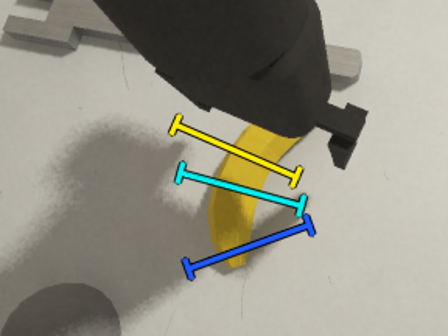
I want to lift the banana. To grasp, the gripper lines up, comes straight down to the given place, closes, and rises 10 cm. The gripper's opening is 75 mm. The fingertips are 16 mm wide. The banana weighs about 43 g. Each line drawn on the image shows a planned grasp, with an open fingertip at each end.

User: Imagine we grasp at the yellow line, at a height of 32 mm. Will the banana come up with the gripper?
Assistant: No.
